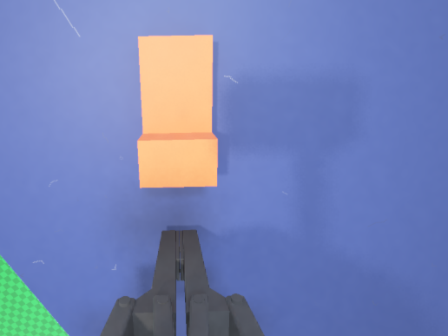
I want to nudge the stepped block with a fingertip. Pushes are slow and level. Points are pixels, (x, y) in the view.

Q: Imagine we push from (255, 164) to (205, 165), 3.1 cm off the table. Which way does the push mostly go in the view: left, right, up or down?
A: left

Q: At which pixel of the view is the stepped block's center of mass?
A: (177, 122)

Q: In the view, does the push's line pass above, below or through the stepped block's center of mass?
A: Below it

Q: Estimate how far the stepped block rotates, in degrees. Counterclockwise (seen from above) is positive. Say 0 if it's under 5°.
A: -18
